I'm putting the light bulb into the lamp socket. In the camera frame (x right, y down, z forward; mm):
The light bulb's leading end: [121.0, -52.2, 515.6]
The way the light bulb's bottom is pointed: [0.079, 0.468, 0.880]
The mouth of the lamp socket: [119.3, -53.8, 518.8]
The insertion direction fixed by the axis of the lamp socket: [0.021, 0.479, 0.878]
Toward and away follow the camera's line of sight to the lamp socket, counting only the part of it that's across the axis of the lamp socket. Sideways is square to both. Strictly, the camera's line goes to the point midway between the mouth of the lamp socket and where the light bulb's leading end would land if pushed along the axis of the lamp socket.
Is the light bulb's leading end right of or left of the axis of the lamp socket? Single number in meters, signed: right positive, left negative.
+0.0026
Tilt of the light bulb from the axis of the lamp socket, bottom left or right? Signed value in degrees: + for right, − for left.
+3
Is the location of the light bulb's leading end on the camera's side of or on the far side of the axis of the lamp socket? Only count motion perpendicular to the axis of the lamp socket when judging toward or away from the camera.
Camera's side
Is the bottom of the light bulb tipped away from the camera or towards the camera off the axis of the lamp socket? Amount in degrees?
2 degrees away
